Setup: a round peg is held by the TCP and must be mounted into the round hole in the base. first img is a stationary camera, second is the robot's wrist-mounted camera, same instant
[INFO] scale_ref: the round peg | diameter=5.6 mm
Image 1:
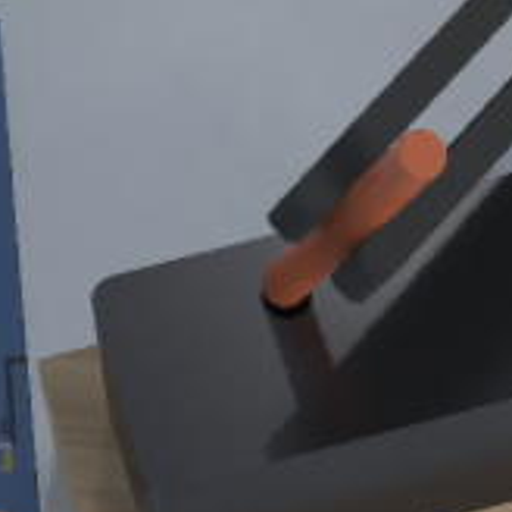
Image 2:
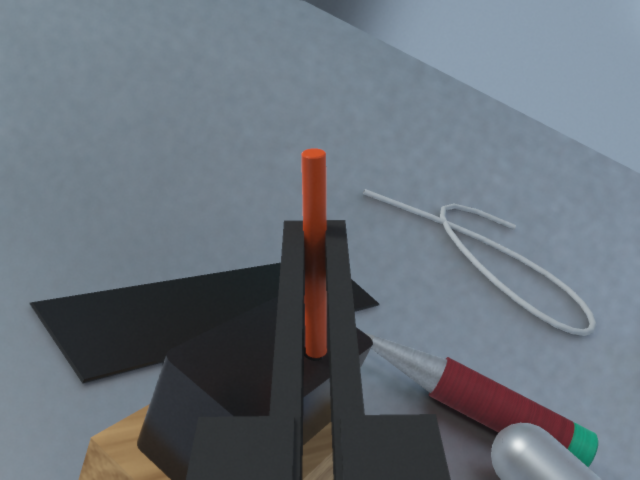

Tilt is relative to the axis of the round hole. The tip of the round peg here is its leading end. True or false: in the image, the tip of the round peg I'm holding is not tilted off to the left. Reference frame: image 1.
False
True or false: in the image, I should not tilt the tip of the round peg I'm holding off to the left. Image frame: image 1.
True
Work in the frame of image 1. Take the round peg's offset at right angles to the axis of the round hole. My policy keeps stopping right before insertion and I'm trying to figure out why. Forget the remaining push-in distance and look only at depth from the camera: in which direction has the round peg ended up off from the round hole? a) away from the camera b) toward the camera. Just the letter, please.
a
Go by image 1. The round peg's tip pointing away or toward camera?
away
